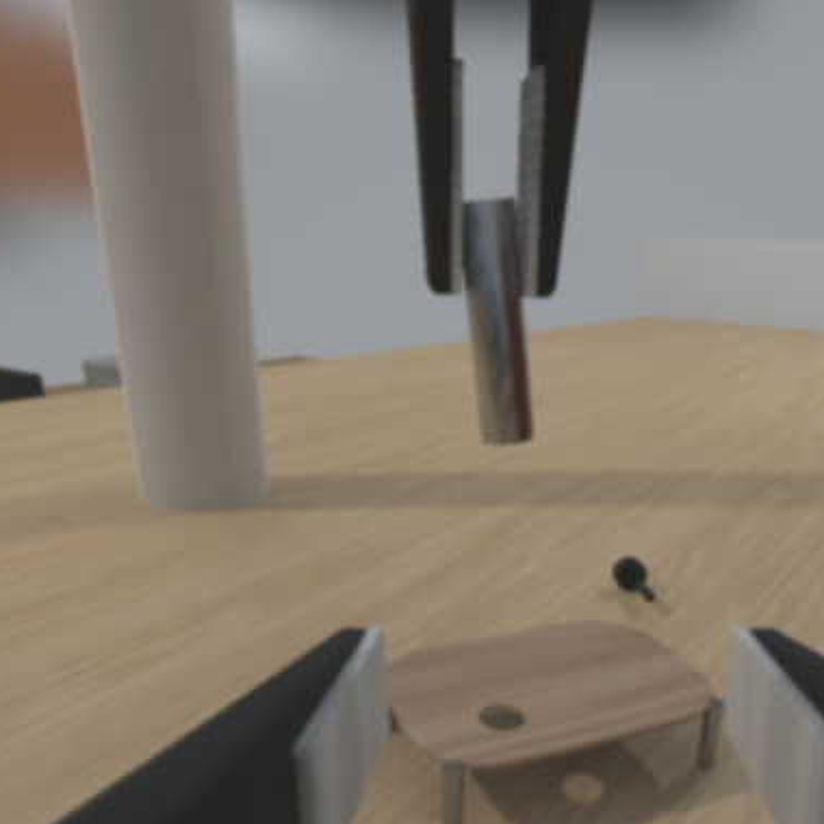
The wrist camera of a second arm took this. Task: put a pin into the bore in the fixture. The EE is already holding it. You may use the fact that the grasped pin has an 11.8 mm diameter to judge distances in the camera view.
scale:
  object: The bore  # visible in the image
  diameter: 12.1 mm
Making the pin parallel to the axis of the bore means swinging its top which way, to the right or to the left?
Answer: Right

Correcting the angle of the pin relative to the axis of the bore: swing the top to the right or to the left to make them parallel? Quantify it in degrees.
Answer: Right, 7°
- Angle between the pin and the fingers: 8°
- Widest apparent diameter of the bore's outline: 48 px
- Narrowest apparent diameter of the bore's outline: 26 px
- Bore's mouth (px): [502, 716]
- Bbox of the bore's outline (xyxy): [478, 704, 526, 730]

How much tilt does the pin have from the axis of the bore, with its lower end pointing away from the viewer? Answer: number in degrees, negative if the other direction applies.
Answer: 1
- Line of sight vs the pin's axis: 76°
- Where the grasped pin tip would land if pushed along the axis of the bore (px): [500, 708]

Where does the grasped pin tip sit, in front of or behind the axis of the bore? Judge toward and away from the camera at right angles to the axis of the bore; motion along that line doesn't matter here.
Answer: Behind

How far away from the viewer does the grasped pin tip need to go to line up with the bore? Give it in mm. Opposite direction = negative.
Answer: -4.1
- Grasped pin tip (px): [508, 438]
